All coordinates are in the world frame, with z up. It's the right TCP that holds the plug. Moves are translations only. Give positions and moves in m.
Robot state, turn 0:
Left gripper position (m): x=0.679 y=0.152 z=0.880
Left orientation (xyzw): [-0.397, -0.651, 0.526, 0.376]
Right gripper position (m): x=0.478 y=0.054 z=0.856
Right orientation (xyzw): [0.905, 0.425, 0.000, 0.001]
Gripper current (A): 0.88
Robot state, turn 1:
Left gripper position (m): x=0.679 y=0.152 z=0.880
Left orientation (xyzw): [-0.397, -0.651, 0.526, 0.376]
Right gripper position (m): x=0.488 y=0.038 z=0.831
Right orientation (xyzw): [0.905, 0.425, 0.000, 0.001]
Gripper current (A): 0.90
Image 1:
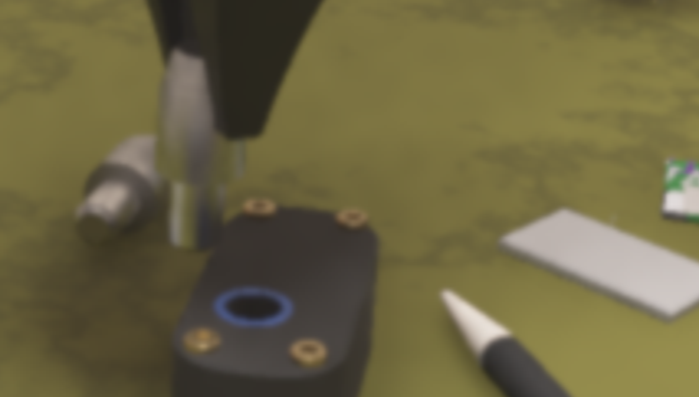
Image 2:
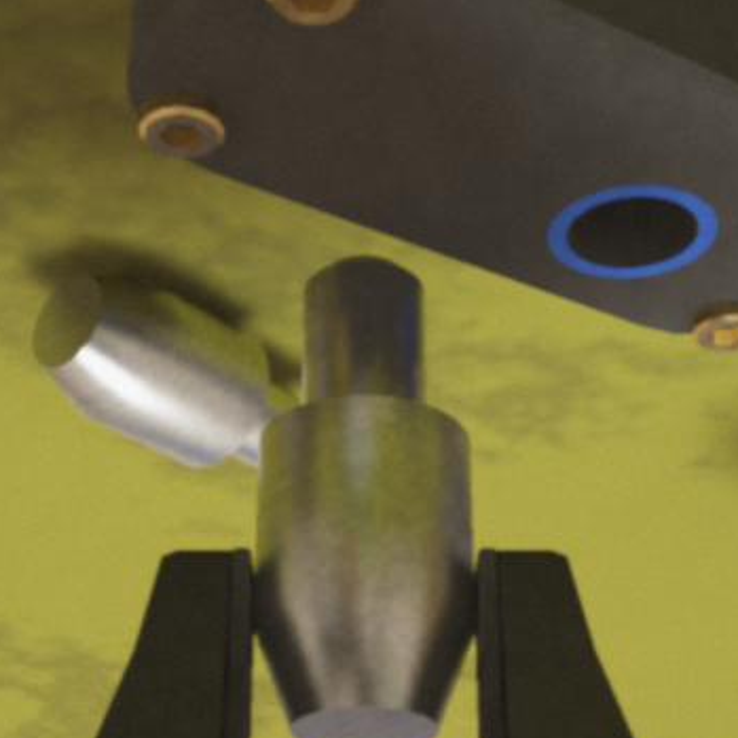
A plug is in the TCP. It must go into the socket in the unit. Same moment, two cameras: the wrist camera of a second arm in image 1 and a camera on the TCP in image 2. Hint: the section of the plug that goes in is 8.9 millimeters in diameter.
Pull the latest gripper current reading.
0.90 A
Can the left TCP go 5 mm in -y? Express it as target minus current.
x=0.000 y=-0.005 z=0.000
